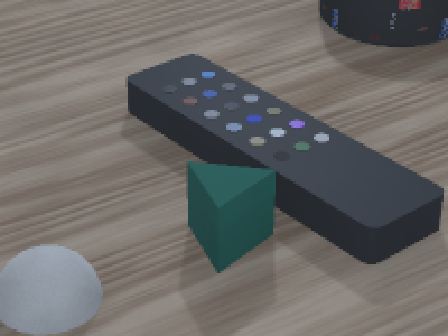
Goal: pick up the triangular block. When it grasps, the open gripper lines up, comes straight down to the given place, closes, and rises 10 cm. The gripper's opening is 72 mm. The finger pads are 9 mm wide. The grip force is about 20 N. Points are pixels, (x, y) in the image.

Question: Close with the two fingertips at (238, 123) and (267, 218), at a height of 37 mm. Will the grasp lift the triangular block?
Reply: No.
